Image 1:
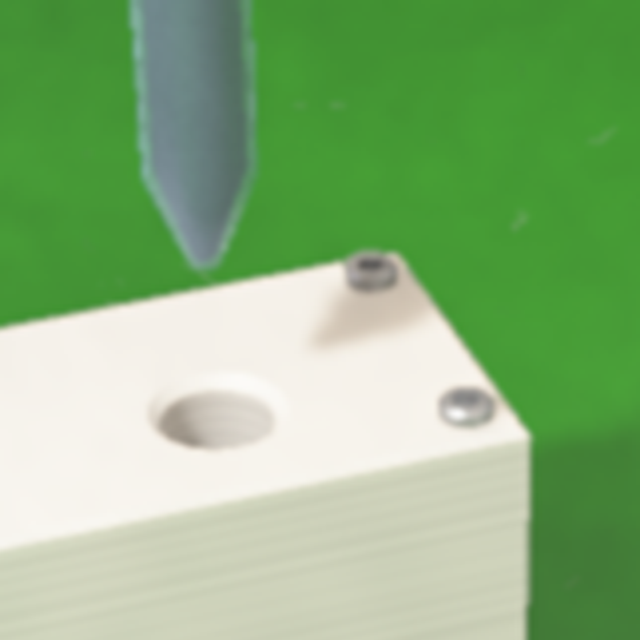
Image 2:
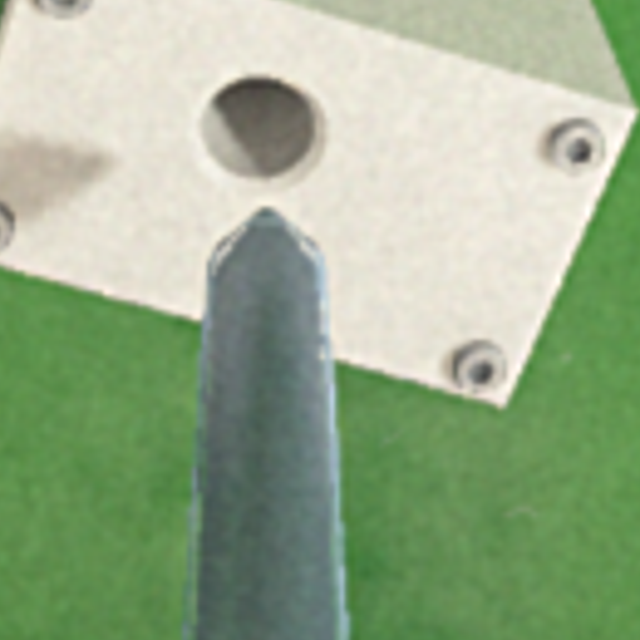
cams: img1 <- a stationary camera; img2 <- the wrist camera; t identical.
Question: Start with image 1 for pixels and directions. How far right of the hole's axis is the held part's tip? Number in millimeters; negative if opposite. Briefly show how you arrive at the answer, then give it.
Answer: Tip at [204, 262], hole at [217, 410]
Gap along the axis ≈ 19.5 mm
Pushed straight in, it lands at [212, 416]
Its miss has a component of 5.4 px left
Scale that way ≈ 8.94 px/mm
Offset = 5.4 / 8.94 = 0.6 mm
Answer: -0.6
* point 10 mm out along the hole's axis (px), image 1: [213, 333]
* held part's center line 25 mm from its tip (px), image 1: [193, 47]
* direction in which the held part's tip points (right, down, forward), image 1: [0.00, 0.74, 0.67]
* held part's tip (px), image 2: [266, 219]
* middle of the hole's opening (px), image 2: [257, 133]
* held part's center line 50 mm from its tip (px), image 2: [265, 556]
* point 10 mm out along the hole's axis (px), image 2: [257, 177]
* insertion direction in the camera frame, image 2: [-0.04, -0.33, 0.94]
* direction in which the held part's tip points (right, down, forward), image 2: [-0.04, -0.33, 0.94]
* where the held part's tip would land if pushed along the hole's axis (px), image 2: [267, 129]
